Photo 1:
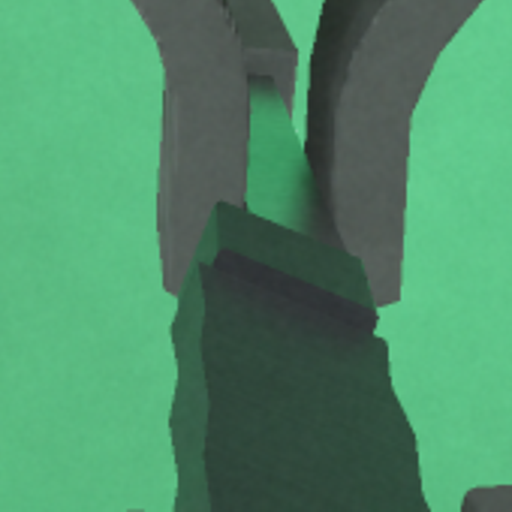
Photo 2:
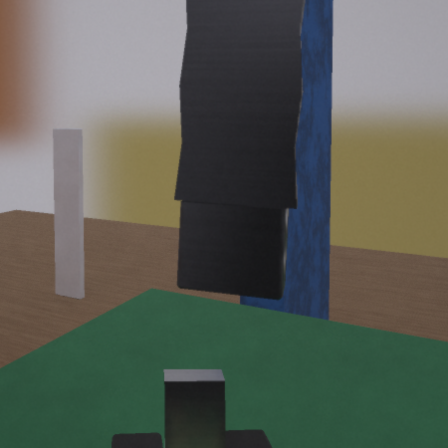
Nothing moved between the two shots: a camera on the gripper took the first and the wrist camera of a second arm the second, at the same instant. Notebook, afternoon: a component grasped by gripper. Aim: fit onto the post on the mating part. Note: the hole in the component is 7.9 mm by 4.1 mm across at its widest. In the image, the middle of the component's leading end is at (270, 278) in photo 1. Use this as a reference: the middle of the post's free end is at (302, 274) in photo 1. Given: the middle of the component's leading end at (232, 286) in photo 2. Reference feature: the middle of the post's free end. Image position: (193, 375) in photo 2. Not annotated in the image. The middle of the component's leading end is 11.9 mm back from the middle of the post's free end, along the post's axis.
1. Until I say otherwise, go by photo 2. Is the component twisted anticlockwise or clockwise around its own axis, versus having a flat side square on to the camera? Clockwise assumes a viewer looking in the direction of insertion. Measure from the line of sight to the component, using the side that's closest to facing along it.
clockwise

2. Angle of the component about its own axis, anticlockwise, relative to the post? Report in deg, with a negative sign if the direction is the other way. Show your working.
Across its leading end, its midline runs from (183, 281) to (283, 292)
Matched to the post, that would run from (182, 284) to (282, 289)
So it's rolled about 16° clockwise
Answer: -16

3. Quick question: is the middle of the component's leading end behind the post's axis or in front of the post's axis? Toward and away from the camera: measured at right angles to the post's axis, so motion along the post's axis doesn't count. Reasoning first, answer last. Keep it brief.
Photo 2: leading end at (232, 286), post at (193, 375)
Photo 1: leading end at (270, 278), post at (302, 274)
Let g be the gap along the axis, d the offset away from photo 2's camera, and s the offset to the right in photo 2
s ≈ 4.7 mm
In photo 2 it looks 9.7 mm out along the axis: 0.92 g + 0.38 d - 0.01 s = 9.7
In photo 1 it looks -0.5 mm out along the axis: 0.38 g + 0.79 d - 0.48 s = -0.5
Solving: g = 12.1 mm, d = -3.6 mm
Answer: in front

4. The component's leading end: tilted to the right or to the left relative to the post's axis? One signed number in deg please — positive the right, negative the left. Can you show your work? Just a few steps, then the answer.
Leading end at (232, 286)
30 mm back along its center line: (244, 31)
If it were straight, that would be at (229, 31)
The difference has a component of 14.4 px to the right
At about 8.62 px/mm, that's 14.4 / 8.62 = 1.7 mm
Its back end leans asin(1.7 / 30) = 3° that way, so its leading end points to the left
Answer: -3

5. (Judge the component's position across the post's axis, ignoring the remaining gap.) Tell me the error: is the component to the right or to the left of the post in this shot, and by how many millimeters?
To the right, 4.7 millimeters

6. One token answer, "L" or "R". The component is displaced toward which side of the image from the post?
R
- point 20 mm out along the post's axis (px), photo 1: (340, 386)
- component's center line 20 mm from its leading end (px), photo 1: (288, 403)
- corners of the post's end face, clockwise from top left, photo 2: (163, 369), (221, 369), (225, 380), (164, 381)
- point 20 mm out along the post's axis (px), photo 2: (192, 214)
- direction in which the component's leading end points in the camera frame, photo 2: [-0.05, 1.00, 0.00]
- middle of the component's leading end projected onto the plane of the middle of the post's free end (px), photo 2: (233, 388)
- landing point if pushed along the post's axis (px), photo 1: (253, 221)
